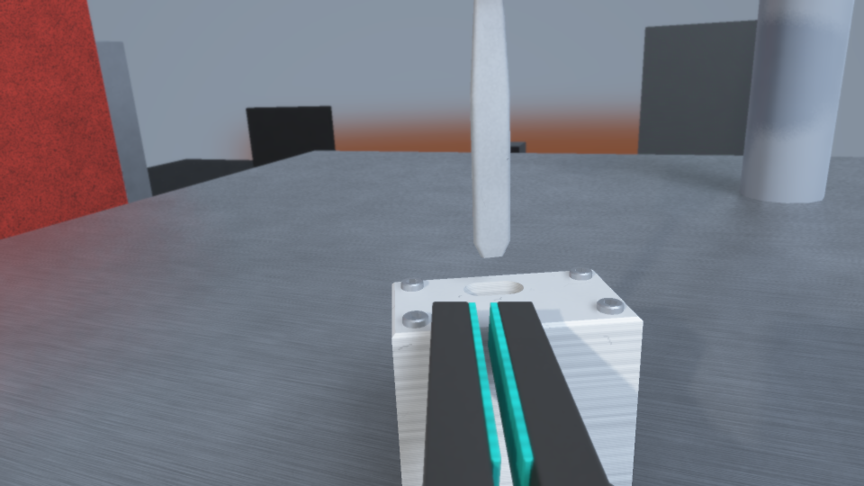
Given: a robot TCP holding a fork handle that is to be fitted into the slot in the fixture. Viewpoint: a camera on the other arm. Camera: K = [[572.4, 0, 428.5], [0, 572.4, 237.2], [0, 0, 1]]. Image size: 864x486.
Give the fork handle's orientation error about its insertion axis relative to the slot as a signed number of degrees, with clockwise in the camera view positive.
-6°

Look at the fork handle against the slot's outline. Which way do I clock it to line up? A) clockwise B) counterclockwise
A

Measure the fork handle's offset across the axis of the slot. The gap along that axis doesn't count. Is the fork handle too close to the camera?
No.
